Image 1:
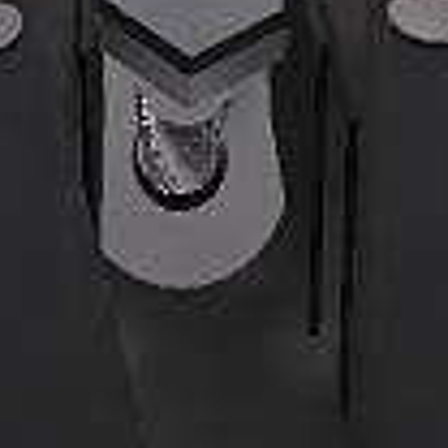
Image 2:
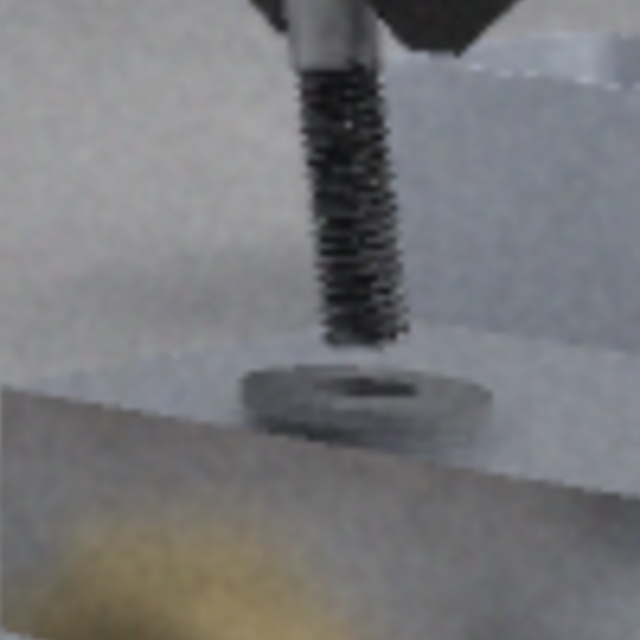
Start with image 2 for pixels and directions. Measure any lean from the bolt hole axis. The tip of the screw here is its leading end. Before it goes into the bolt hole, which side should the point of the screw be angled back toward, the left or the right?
It should be angled back toward the left.
